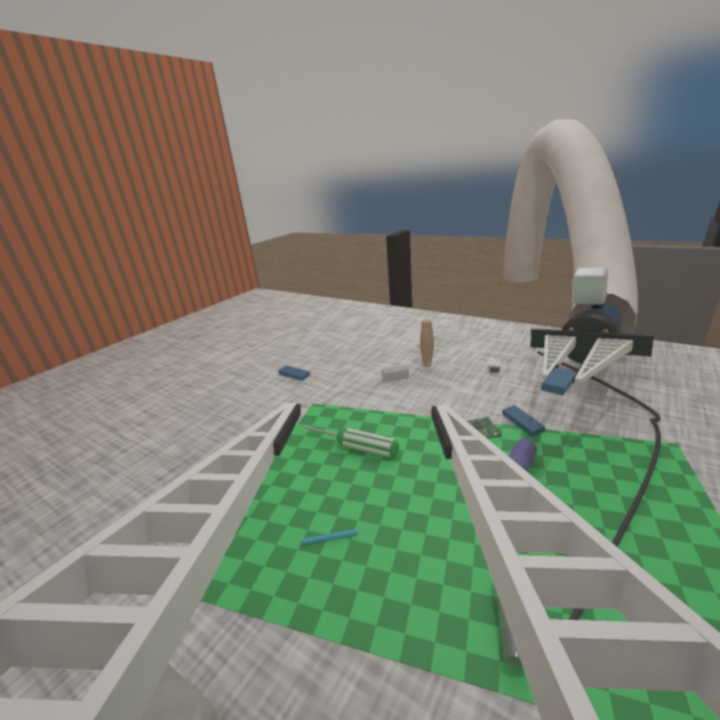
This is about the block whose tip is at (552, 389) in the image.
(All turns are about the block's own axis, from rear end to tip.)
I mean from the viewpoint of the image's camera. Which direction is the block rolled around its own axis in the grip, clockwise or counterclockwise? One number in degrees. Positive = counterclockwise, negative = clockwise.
-7
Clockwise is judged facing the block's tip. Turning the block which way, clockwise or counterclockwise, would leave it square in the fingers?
Counterclockwise
